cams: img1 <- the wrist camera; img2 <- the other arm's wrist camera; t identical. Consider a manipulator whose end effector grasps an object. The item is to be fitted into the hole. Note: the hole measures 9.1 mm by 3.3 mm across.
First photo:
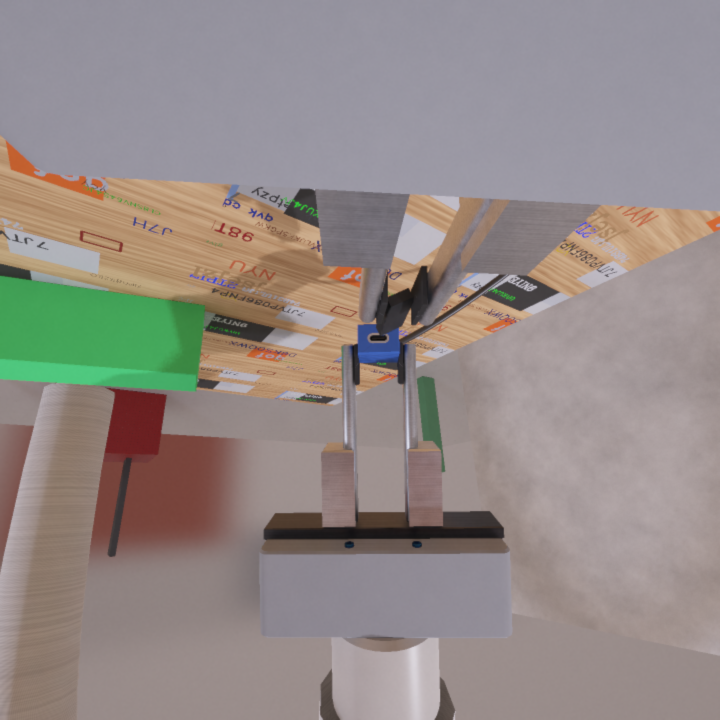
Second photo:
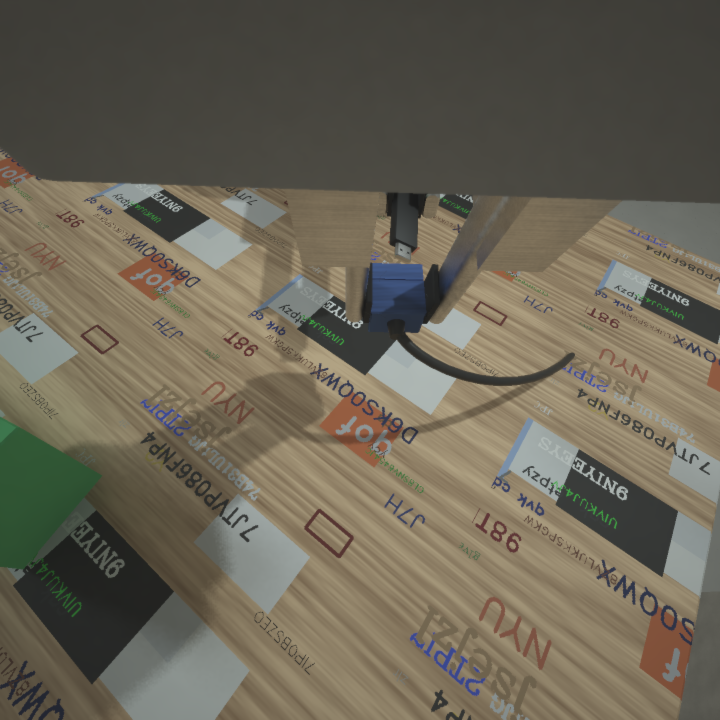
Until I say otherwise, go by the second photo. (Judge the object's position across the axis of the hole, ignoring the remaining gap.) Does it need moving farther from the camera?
No.
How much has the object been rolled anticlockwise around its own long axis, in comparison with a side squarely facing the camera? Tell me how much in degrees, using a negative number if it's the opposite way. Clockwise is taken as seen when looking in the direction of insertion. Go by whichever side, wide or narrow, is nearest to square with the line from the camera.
32
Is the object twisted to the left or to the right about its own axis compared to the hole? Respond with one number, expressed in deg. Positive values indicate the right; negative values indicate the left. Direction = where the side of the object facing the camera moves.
25
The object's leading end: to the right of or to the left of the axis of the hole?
right
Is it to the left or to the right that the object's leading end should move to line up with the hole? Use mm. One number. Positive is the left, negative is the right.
4.2
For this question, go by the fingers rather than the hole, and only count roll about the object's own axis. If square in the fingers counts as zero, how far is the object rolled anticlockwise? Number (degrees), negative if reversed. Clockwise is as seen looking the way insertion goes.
28
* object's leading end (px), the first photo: [387, 331]
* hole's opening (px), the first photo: [378, 338]
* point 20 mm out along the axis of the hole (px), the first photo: [378, 326]
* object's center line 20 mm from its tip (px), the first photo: [392, 317]
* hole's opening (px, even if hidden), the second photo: [393, 274]
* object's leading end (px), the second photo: [402, 258]
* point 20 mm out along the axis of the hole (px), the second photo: [392, 238]
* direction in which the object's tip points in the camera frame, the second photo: [-0.08, 0.91, -0.41]
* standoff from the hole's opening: 9.4 mm
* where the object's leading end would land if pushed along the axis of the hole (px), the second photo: [403, 276]
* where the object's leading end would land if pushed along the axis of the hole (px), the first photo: [386, 336]
